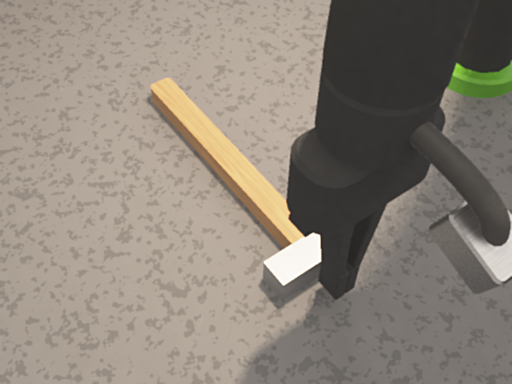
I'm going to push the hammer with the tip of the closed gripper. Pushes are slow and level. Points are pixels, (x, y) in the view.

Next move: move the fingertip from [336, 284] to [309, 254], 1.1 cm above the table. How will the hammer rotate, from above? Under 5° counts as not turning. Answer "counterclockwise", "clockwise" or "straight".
straight
